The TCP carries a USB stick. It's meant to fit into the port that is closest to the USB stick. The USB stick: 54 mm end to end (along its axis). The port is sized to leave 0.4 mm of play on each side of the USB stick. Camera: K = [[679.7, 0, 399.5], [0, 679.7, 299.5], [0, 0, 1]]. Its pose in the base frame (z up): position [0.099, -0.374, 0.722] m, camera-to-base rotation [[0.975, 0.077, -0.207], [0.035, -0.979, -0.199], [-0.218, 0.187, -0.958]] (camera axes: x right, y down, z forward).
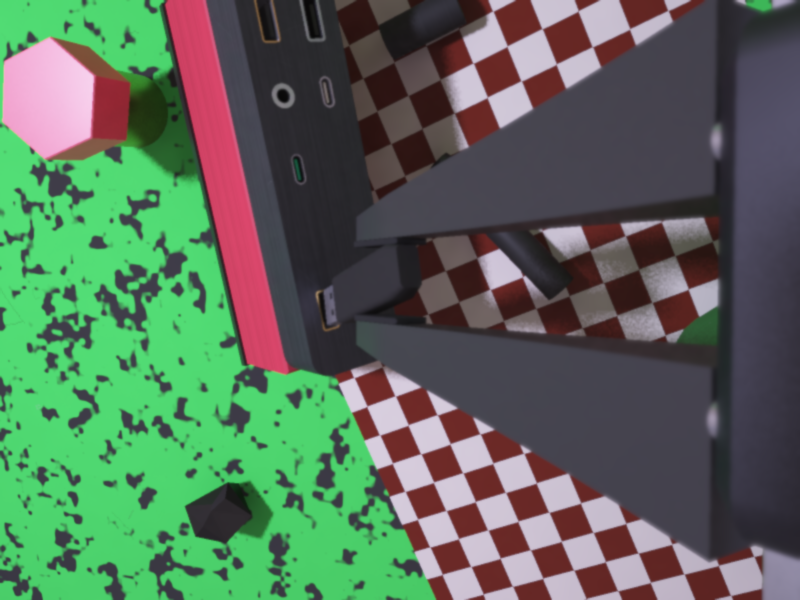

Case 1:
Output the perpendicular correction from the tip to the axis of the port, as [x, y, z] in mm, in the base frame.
[0.2, -0.8, 0.0]
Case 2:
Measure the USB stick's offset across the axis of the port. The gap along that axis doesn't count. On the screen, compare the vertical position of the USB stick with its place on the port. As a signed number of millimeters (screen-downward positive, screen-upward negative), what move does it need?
+1 mm
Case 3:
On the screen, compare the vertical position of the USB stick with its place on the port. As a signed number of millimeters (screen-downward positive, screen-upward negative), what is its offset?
-1 mm
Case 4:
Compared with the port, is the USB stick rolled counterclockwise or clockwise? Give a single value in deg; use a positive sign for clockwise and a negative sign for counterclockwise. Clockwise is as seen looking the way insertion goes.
13
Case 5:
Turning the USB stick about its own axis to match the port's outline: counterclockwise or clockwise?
Counterclockwise
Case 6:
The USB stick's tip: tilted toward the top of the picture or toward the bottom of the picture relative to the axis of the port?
Down
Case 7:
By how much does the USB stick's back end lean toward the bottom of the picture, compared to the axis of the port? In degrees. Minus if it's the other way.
-13
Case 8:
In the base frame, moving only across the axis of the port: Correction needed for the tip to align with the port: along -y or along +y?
-y
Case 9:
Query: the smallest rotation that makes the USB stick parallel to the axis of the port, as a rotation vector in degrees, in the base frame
[9, 3, -10]
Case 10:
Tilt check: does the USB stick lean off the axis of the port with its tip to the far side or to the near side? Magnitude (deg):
Far side, 5 deg
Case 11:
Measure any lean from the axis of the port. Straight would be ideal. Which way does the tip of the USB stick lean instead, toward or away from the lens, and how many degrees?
Away from the lens, 5°
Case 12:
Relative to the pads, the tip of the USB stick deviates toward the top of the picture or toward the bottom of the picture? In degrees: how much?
Down, 14 deg
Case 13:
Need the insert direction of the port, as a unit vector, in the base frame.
[-0.70, -0.16, -0.69]
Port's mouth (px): [327, 309]
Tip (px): [331, 307]
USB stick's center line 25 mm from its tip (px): [363, 290]
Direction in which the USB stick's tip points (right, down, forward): [-0.46, 0.21, 0.86]
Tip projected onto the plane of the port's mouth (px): [327, 307]
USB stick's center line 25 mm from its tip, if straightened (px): [369, 310]
